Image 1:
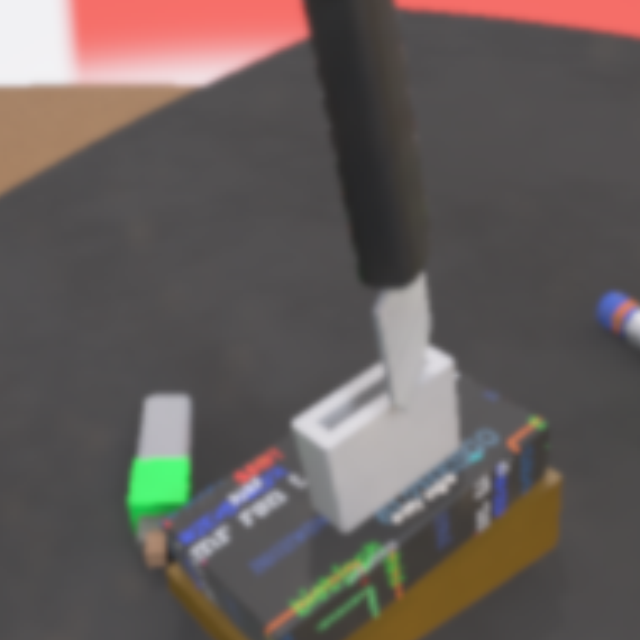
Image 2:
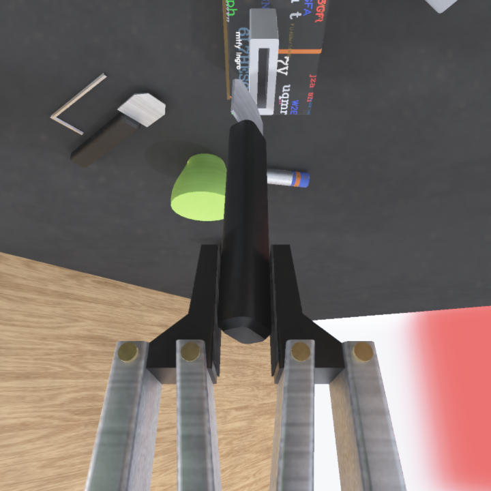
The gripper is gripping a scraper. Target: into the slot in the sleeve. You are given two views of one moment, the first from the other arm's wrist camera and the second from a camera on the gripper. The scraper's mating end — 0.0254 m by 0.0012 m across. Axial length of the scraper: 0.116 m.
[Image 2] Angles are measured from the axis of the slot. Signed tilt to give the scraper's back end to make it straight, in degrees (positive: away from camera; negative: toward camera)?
+2°

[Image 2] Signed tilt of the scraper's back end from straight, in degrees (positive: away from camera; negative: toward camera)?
-2°

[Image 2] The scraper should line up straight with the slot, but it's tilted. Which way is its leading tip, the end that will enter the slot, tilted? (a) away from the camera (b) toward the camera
a

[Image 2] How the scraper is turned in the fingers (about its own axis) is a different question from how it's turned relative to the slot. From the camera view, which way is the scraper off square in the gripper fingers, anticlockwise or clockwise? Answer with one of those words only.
anticlockwise

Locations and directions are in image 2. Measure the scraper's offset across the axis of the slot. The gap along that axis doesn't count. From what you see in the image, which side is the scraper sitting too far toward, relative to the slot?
The left

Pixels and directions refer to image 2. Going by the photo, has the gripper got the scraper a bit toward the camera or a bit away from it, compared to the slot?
A bit away from the camera, 5 mm.

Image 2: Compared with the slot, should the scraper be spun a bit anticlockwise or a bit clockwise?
clockwise

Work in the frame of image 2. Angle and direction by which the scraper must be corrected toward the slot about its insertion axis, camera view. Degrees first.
30° clockwise
